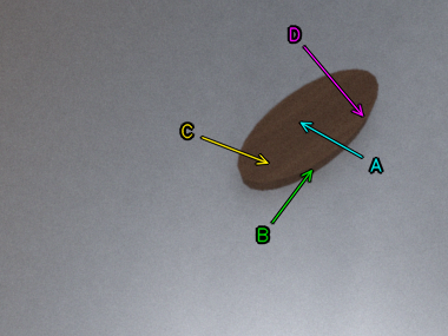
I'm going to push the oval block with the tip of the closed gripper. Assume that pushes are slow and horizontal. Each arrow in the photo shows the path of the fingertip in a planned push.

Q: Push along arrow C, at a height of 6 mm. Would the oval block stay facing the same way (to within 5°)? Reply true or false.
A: false
